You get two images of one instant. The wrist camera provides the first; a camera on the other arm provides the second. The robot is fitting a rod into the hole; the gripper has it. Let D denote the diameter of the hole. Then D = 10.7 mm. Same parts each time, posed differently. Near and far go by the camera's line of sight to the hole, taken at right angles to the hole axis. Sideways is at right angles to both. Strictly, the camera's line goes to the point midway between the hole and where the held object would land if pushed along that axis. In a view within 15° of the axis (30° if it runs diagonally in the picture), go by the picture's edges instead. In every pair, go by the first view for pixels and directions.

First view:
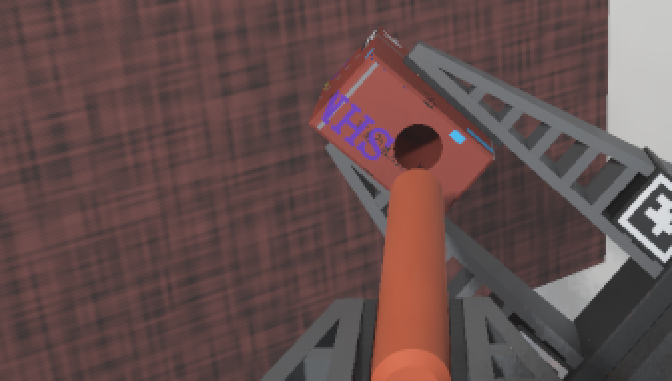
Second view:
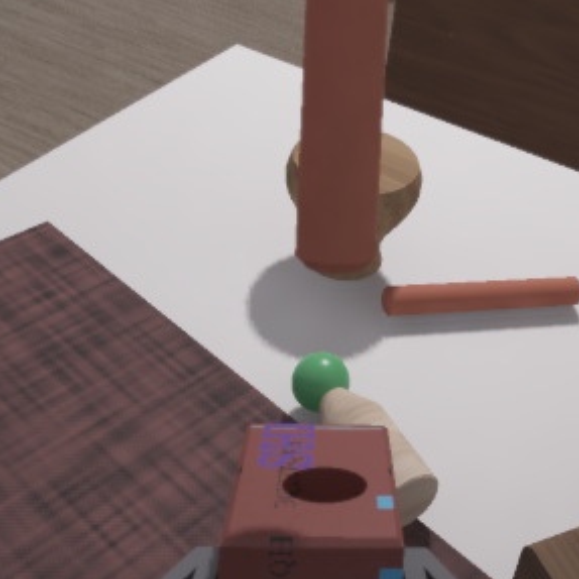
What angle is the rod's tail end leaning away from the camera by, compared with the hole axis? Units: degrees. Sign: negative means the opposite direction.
0

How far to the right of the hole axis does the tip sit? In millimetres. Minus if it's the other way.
0.0

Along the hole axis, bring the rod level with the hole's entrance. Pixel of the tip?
(417, 147)

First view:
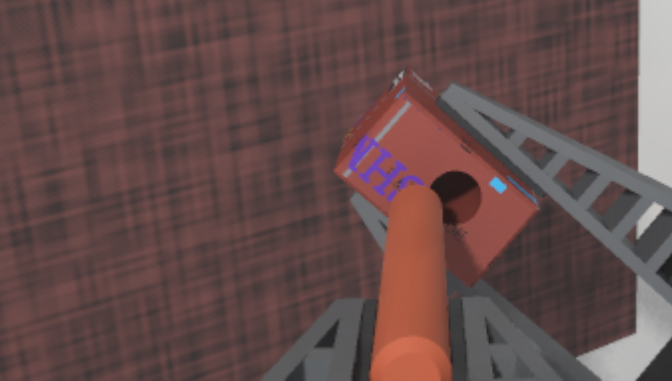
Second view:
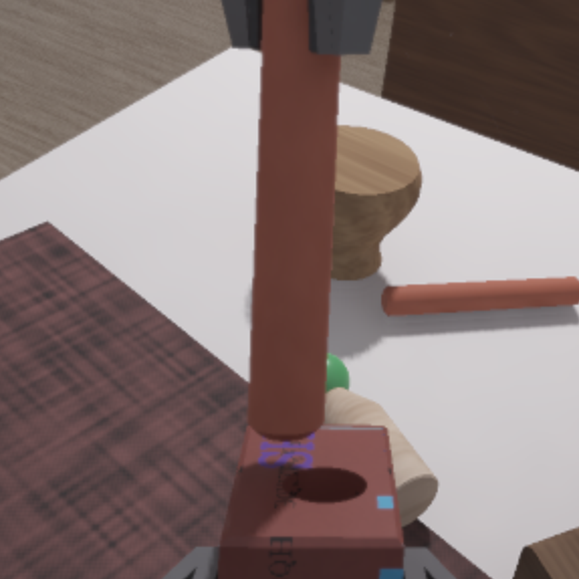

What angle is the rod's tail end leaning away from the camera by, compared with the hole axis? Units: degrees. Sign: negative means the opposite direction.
0

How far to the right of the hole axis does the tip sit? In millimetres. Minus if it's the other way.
-7.5

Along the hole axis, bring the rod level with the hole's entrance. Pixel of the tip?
(416, 201)

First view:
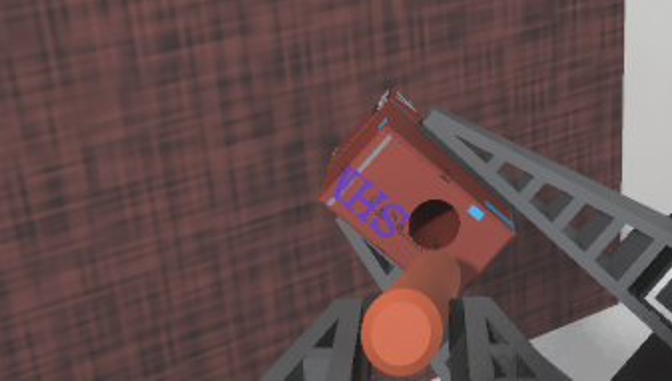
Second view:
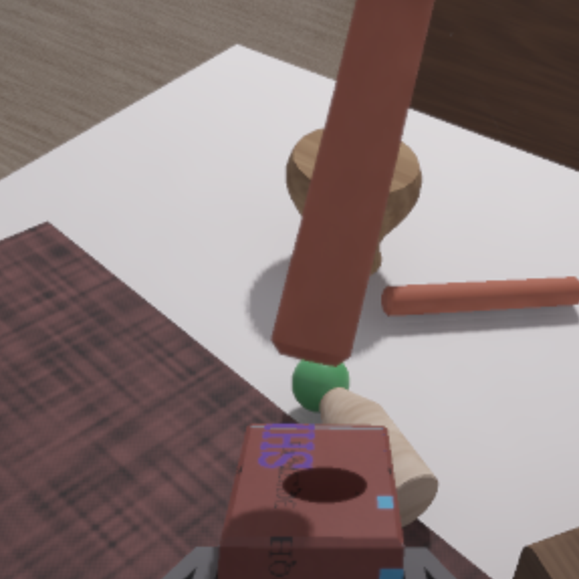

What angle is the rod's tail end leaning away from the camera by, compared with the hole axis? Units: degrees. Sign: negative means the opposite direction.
-19

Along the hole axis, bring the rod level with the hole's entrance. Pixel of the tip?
(434, 242)

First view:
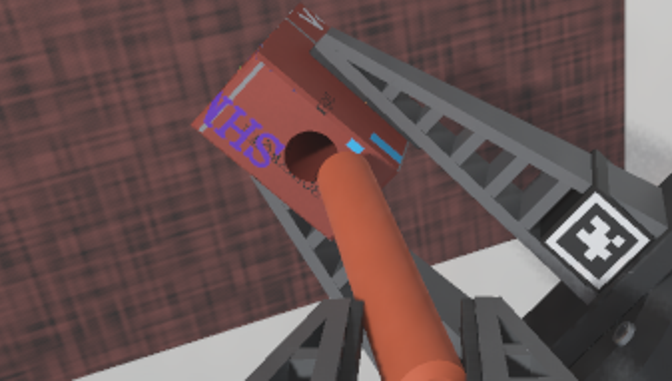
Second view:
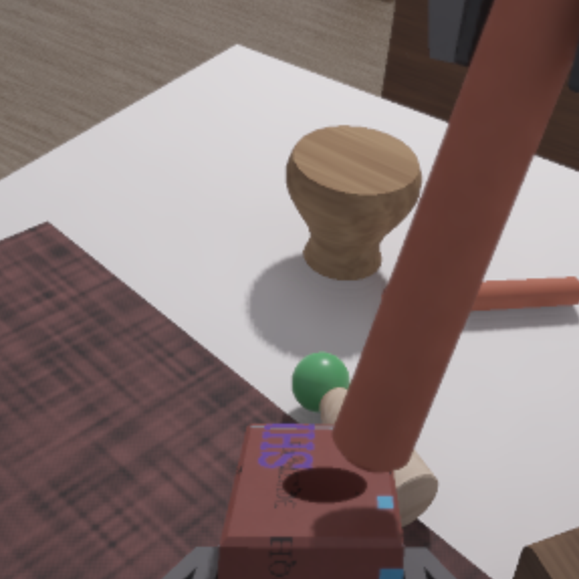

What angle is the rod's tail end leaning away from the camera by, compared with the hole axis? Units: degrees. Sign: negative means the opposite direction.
-12

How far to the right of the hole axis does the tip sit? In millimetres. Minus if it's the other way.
7.0

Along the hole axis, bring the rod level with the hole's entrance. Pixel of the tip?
(350, 158)

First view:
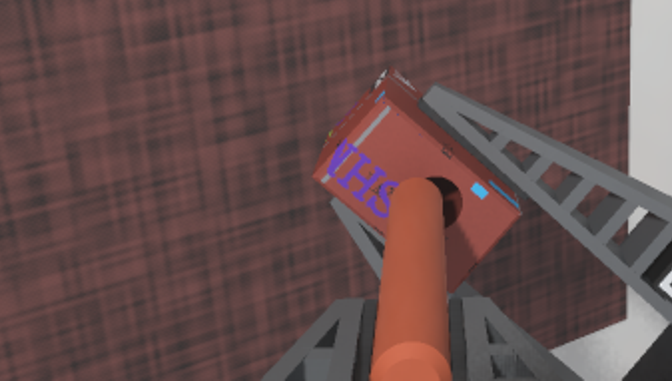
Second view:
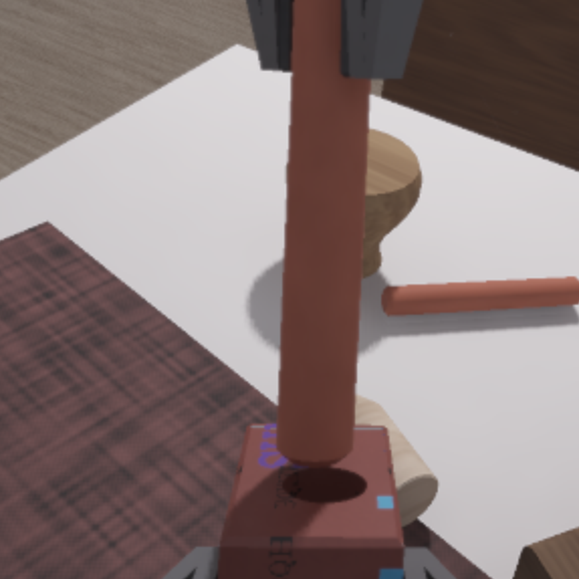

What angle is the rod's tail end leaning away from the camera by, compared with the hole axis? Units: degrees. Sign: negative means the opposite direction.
0

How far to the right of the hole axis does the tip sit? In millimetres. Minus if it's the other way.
-3.6

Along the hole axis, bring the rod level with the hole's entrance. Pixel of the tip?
(416, 197)
